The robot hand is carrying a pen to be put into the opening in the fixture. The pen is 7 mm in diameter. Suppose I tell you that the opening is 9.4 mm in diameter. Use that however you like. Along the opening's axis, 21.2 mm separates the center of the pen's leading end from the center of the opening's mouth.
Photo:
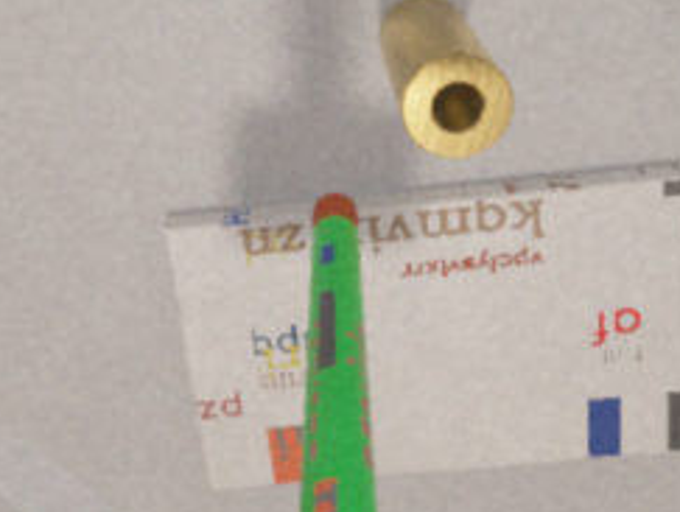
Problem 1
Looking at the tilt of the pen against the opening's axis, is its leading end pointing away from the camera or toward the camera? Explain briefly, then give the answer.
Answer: Leading end at (335, 210)
50 mm back along its center line: (337, 407)
If it were straight, that would be at (356, 424)
The difference has a component of 20.5 px toward the camera
At about 8.02 px/mm, that's 20.5 / 8.02 = 2.6 mm
Its rear end leans asin(2.6 / 50) = 3° that way, so its leading end points away from the camera
Answer: Away
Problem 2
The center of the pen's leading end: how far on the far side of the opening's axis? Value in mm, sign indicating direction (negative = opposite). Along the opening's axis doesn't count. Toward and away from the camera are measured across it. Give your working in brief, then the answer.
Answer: Leading end at (335, 210), opening at (458, 107)
Gap along the axis ≈ 21.2 mm
Pushed straight in, it lands at (329, 157)
Its miss has a component of 14.0 px away from the camera
Scale that way ≈ 5.21 px/mm
Offset = 14.0 / 5.21 = 2.7 mm
Answer: 2.7
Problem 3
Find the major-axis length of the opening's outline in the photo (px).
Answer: 54
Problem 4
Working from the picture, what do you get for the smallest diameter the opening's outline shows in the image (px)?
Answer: 49
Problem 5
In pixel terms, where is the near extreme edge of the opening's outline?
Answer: (451, 83)
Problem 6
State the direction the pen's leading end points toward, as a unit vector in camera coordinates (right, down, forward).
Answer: [0.07, -0.26, 0.96]
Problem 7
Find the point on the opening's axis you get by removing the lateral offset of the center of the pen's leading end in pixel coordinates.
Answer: (481, 155)
